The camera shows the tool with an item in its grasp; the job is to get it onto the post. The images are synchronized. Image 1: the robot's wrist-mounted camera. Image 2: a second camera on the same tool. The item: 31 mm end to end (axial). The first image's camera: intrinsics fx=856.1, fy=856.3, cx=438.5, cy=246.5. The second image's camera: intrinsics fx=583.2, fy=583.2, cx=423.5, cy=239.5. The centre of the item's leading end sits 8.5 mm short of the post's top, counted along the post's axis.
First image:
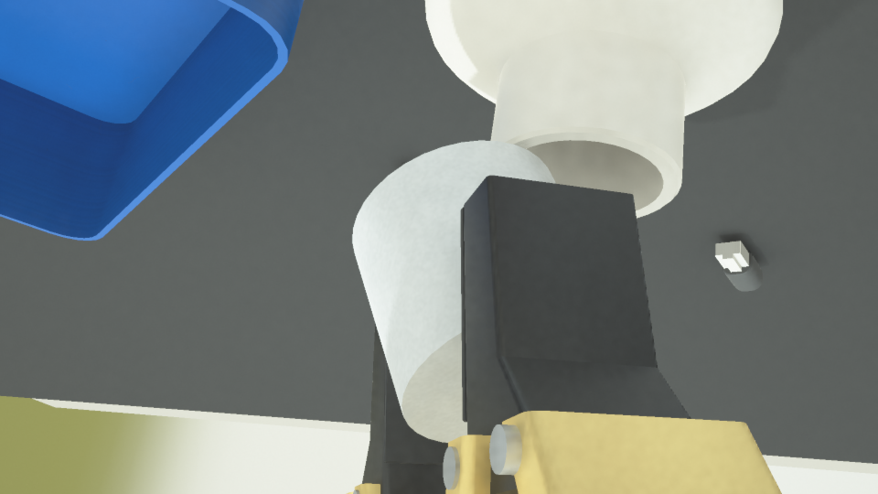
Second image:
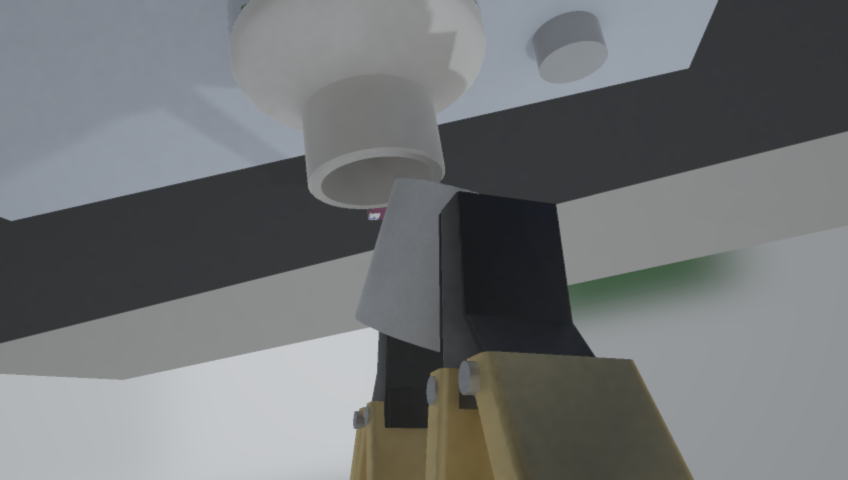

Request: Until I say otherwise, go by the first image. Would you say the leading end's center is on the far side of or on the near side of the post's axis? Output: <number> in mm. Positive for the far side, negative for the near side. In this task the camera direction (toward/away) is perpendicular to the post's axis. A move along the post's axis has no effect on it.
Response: +2.2
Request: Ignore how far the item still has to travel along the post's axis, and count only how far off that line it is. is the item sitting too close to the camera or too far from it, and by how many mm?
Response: too far from the camera, 2.2 mm
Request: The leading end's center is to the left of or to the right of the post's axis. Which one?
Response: left
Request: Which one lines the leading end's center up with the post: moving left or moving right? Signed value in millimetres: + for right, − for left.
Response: +19.7
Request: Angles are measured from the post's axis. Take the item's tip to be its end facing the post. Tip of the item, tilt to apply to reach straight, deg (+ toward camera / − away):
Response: 17°
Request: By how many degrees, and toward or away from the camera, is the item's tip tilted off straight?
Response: 17 degrees, away from the camera.
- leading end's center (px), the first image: (455, 220)
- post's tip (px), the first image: (582, 182)
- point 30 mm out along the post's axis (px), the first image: (565, 358)
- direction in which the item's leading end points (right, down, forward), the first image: [-0.28, -0.73, 0.63]
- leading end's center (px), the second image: (469, 201)
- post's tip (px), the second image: (377, 182)
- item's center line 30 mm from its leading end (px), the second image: (431, 332)
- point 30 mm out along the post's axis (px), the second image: (394, 311)
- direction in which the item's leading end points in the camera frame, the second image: [0.28, -0.96, 0.03]
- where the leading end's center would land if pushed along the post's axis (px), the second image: (463, 166)
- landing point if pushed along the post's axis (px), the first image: (462, 174)
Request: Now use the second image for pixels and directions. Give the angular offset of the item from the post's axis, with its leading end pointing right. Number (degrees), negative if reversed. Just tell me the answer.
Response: +25
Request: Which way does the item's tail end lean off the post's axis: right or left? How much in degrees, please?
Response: left, 25°
